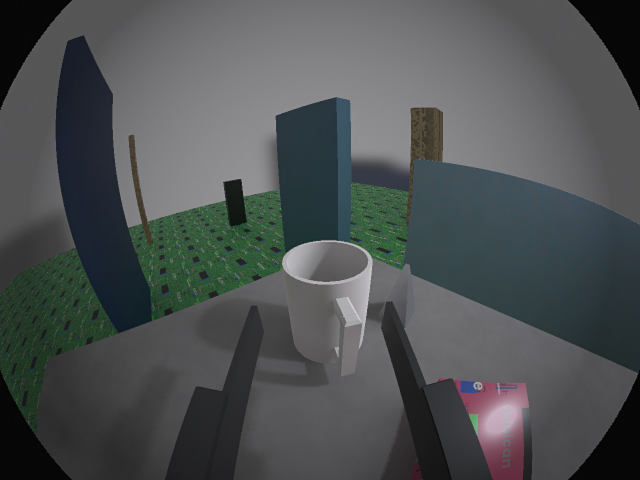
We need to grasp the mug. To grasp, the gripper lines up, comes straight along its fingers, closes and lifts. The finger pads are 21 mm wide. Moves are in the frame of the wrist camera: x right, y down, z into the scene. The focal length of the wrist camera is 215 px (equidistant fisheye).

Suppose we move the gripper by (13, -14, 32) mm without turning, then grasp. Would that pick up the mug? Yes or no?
No
